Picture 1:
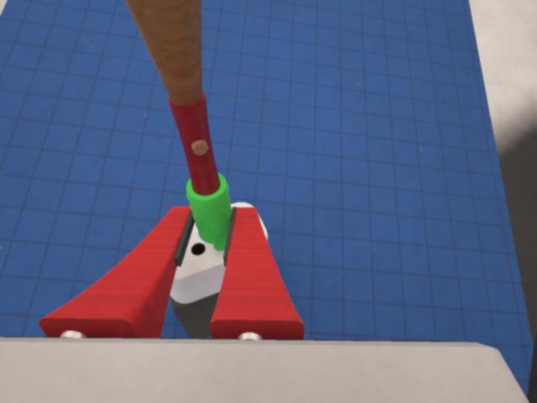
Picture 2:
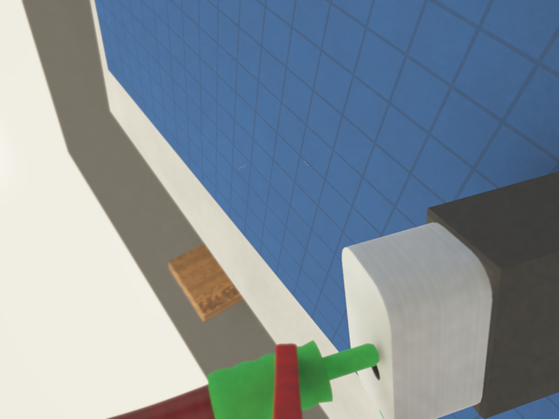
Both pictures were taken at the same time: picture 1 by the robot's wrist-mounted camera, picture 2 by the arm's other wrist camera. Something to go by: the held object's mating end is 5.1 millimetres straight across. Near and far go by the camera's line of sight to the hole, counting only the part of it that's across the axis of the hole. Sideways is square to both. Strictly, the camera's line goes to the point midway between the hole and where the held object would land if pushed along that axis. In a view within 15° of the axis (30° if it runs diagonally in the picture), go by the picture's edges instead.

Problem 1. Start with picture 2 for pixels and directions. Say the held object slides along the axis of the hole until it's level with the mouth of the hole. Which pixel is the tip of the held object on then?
(378, 352)
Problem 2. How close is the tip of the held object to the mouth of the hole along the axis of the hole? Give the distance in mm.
0.7 mm
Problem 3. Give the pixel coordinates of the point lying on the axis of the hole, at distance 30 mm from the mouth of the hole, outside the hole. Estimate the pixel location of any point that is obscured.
(255, 407)
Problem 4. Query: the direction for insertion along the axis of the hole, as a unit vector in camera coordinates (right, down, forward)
[0.96, -0.25, 0.15]
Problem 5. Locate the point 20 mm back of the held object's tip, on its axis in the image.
(291, 379)
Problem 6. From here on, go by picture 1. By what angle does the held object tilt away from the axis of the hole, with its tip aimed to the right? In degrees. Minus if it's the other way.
-0.4
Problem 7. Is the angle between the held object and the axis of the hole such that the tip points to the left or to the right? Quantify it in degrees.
0.4° left
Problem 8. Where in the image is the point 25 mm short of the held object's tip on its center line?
(211, 209)
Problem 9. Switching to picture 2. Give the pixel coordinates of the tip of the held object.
(375, 352)
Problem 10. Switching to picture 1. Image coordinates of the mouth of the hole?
(198, 249)
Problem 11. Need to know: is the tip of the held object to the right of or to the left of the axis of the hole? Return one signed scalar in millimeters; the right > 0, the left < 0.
8.6
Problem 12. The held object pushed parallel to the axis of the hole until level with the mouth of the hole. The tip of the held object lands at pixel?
(220, 247)
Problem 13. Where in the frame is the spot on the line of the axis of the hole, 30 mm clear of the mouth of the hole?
(182, 202)
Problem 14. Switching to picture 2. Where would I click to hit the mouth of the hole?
(374, 367)
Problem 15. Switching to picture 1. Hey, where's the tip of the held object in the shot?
(220, 246)
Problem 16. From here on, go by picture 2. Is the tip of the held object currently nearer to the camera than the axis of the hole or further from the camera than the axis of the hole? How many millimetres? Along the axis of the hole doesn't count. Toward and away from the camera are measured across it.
8.4 mm nearer
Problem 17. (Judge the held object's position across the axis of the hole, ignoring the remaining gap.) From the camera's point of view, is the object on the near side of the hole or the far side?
The near side.
